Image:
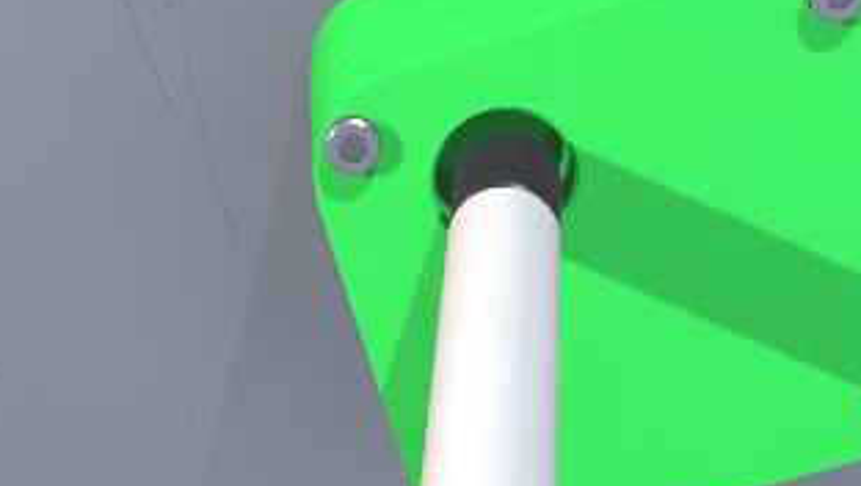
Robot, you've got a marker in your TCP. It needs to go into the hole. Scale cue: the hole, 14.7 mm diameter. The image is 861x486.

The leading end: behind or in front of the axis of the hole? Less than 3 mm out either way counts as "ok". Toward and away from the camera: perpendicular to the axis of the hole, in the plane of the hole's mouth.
ok
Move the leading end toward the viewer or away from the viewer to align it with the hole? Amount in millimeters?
0 mm
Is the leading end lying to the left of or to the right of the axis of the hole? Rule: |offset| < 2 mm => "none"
none
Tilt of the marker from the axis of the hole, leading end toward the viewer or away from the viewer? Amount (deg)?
toward, 5 degrees
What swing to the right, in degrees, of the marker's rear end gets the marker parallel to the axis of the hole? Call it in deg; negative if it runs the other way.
+9
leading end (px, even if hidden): (507, 180)
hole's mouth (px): (504, 181)
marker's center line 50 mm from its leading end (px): (491, 448)
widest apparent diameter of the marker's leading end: 87 px
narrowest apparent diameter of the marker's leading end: 80 px
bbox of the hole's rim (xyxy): [435, 112, 574, 248]
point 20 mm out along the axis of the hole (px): (525, 251)
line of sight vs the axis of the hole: 20 degrees
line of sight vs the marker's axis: 26 degrees
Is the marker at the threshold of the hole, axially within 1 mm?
yes
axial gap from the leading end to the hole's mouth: 1 mm
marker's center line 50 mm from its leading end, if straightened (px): (568, 384)
